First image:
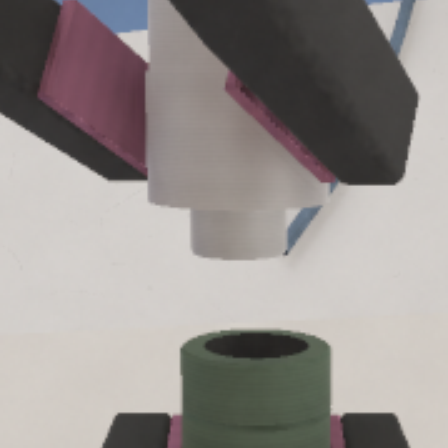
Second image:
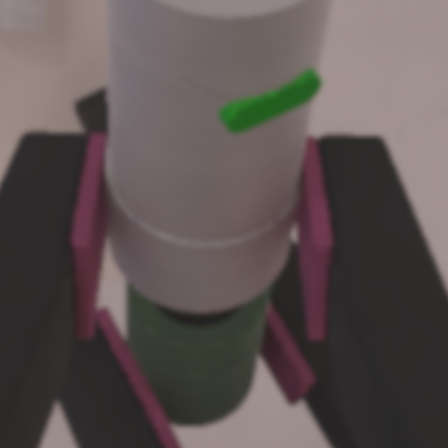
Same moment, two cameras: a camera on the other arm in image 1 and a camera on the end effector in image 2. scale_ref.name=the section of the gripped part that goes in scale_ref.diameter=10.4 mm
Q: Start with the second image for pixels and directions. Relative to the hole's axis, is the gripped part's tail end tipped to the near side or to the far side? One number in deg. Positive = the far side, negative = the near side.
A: 0.0
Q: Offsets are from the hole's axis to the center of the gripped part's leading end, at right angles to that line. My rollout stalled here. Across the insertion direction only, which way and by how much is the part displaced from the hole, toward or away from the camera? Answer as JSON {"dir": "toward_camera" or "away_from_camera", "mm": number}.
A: {"dir": "toward_camera", "mm": 2.8}
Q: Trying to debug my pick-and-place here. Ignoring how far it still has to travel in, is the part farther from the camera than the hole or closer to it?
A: Closer
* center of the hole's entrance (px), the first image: (256, 345)
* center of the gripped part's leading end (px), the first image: (238, 252)
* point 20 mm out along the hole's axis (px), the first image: (256, 166)
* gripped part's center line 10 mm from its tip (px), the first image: (238, 159)
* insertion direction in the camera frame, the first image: [-0.01, 0.97, 0.23]
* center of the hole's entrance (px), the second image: (198, 281)
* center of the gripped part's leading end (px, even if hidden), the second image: (196, 256)
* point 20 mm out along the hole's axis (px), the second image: (206, 190)
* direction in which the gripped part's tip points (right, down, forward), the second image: [-0.05, 0.62, 0.78]
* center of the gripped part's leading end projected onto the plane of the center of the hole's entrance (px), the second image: (193, 302)
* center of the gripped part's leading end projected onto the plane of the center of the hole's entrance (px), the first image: (239, 349)
